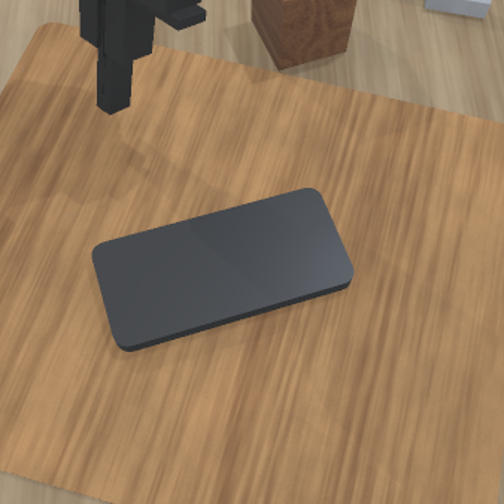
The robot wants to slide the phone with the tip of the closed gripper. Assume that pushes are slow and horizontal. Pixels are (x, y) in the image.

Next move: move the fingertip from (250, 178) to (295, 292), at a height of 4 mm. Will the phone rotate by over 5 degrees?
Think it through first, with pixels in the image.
In the image, it goes mostly down.
The center of mass is at (222, 266).
The push's line passes right of the center of mass.
Pushing down, right of the center of mass, turns it clockwise.
Answer: Yes.
